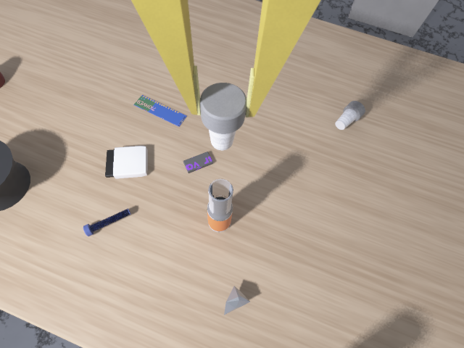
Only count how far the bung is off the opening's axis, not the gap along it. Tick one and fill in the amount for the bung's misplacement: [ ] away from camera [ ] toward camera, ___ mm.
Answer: Away from camera, 3 mm

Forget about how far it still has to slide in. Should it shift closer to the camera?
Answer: Yes

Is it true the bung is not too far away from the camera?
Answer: No
